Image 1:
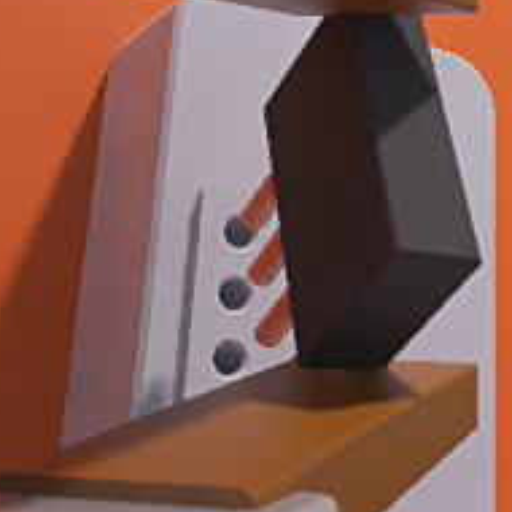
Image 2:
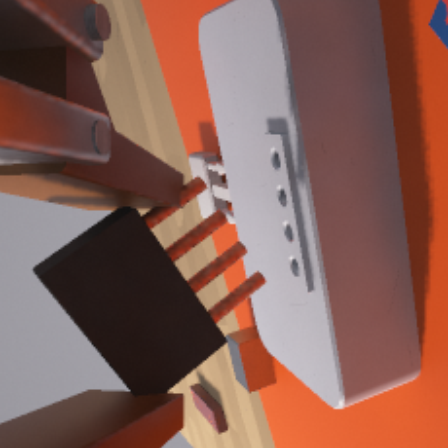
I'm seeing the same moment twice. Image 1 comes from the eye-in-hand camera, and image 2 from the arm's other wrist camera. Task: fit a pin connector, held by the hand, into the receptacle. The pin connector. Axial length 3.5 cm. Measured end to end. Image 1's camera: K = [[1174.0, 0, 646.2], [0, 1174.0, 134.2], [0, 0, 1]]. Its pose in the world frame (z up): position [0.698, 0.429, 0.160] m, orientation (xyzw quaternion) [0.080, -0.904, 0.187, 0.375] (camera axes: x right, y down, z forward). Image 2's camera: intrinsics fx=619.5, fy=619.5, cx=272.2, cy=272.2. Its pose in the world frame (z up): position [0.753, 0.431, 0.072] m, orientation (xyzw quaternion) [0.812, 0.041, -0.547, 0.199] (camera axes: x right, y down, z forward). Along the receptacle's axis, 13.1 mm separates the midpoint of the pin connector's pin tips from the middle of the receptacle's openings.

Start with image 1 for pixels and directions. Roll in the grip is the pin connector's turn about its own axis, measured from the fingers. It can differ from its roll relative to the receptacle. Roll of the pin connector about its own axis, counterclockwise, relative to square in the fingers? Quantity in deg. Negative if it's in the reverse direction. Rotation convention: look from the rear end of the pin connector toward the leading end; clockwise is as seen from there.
-12
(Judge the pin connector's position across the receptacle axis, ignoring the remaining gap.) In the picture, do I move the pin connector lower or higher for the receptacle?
Move it lower in the picture.
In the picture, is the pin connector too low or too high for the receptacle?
It's too high in the picture.
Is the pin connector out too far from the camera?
No
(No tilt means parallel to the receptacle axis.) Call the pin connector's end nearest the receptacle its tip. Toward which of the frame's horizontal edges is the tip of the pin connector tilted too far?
Toward the bottom edge
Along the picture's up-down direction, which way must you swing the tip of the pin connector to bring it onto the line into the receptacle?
Upward
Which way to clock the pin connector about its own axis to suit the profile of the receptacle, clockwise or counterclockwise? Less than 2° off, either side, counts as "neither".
neither
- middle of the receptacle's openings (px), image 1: (232, 326)
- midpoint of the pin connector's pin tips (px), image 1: (263, 305)
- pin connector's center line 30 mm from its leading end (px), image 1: (385, 148)
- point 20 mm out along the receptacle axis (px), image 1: (318, 296)
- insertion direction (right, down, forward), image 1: [-0.71, 0.28, 0.65]
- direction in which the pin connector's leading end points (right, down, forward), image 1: [-0.58, 0.60, 0.54]
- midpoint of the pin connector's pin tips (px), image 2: (233, 231)
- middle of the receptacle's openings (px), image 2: (285, 214)
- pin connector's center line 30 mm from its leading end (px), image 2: (113, 323)
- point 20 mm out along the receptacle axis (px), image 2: (197, 238)
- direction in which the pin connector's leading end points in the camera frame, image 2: [0.75, -0.60, 0.27]
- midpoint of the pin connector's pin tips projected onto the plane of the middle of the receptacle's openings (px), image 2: (290, 215)
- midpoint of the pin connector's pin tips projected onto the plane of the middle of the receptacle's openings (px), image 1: (209, 325)
